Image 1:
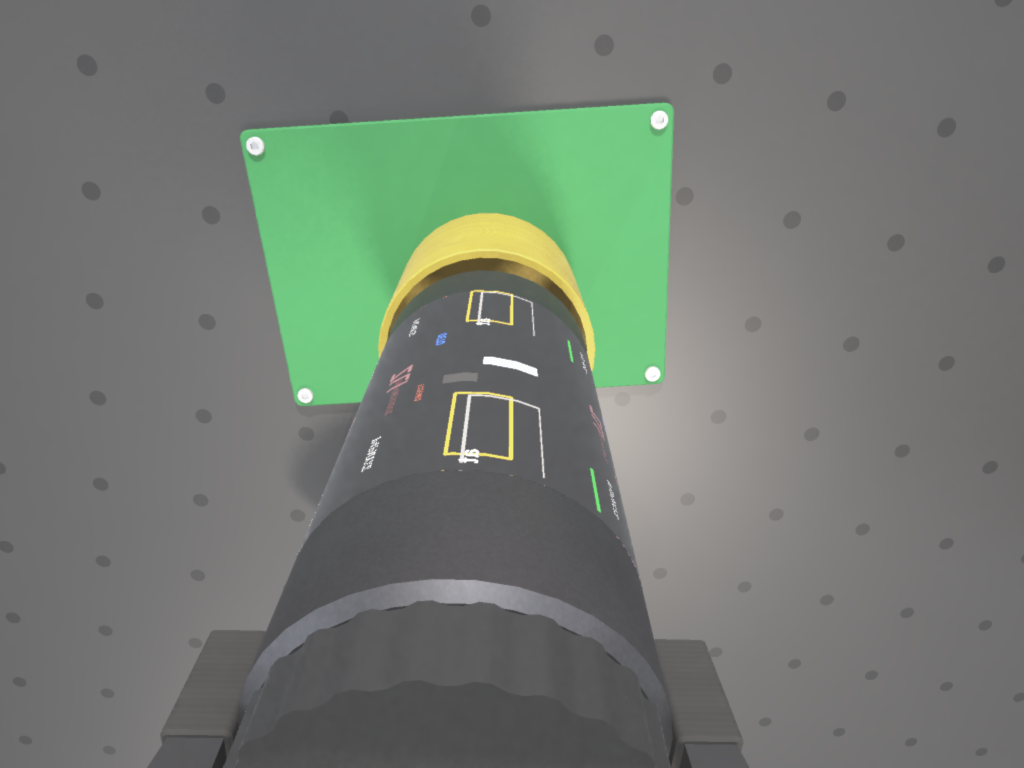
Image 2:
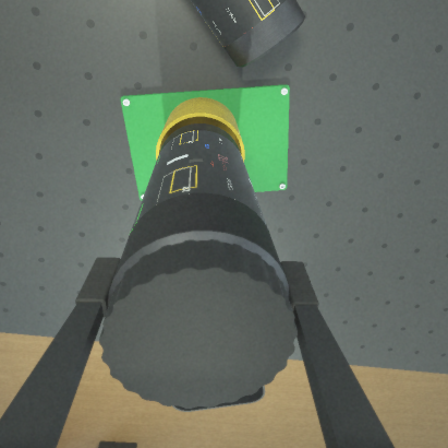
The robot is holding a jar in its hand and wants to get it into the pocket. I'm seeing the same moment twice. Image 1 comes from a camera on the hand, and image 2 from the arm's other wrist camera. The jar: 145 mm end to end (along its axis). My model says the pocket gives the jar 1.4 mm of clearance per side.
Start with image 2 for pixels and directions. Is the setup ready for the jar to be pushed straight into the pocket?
Yes. It's lined up and straight, so push it straight in.

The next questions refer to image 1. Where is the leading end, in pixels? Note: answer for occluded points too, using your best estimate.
[486, 365]

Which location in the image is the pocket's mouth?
[487, 356]

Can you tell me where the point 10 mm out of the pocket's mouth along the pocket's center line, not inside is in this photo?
[486, 368]

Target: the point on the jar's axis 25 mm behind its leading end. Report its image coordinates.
[483, 402]

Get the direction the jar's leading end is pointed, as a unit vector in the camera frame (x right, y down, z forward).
[0.00, -0.44, 0.90]

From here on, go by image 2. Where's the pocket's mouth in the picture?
[200, 156]

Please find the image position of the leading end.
[200, 162]

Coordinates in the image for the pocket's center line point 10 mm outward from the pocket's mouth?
[200, 161]

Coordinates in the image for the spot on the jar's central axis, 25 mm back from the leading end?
[200, 176]

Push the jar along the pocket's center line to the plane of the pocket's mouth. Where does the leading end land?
[200, 157]

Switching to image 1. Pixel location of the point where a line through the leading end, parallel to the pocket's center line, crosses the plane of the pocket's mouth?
[487, 353]
